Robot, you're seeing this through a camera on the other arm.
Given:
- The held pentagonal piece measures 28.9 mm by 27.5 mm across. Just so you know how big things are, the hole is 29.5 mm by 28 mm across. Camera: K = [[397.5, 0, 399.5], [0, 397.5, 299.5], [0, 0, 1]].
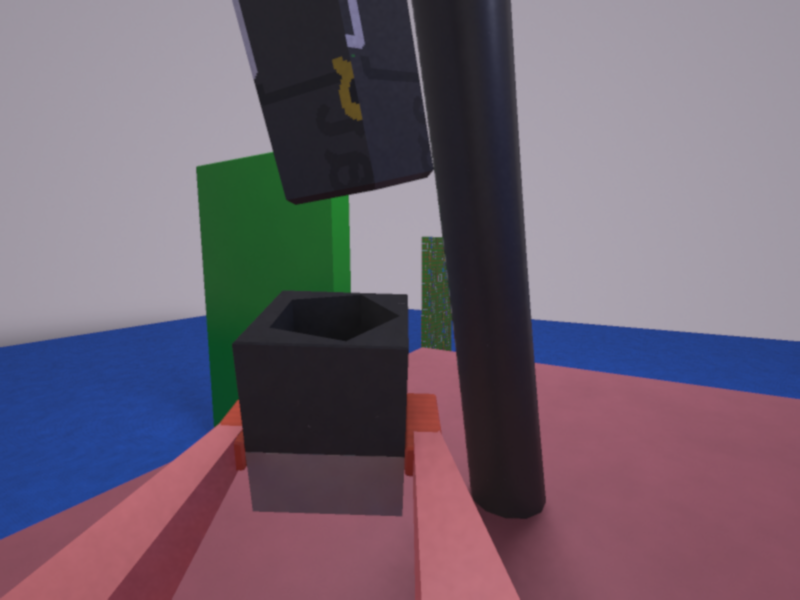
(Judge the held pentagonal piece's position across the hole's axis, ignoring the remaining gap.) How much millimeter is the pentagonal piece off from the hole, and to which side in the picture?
5.9 mm to the right
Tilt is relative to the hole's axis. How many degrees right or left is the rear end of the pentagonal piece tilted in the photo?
12° left.
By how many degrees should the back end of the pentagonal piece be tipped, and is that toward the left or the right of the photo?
12°, toward the right.
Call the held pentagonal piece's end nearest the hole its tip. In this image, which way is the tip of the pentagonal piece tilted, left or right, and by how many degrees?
Right, 12 degrees
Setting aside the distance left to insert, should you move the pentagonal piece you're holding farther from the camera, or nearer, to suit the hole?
Farther
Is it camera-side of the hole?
Yes.
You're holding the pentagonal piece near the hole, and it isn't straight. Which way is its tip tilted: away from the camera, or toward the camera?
toward
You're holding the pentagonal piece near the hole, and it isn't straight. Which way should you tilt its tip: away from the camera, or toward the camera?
away
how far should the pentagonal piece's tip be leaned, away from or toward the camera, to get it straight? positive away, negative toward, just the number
+3°
